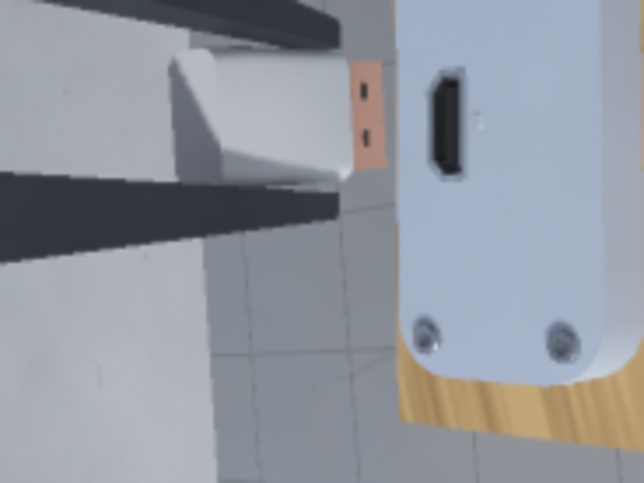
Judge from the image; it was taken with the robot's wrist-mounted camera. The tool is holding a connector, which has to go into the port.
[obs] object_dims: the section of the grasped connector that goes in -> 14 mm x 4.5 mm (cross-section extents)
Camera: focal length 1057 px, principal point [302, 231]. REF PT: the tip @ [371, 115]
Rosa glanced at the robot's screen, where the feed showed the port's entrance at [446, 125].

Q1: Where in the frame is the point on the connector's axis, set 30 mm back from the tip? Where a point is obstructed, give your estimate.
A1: [209, 119]
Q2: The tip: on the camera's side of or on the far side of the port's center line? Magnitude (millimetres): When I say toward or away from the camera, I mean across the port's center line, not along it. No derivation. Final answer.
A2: Far side, 0.7 mm
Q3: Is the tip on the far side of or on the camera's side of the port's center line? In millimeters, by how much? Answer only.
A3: Far side, 0.7 mm
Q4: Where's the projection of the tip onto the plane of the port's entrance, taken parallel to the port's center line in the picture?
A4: [442, 126]
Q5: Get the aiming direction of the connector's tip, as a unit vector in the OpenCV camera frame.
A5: [0.66, -0.09, 0.74]
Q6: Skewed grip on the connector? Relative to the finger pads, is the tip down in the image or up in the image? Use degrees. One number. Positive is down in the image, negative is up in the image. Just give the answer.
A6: -6
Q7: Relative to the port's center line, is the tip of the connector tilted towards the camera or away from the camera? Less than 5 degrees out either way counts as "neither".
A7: neither
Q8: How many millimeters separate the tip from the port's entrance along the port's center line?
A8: 16.9 mm
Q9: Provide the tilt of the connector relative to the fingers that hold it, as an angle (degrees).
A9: 6 degrees
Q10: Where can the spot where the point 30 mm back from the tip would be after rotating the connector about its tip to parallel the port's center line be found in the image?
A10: [208, 91]
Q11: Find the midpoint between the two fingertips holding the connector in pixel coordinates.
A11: [327, 121]
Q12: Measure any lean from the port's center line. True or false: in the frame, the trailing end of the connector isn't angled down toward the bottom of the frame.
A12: False
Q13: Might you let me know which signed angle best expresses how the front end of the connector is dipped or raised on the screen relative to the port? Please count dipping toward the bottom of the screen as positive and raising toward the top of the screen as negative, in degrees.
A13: -6°
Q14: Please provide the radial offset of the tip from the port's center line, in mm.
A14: 0.7 mm
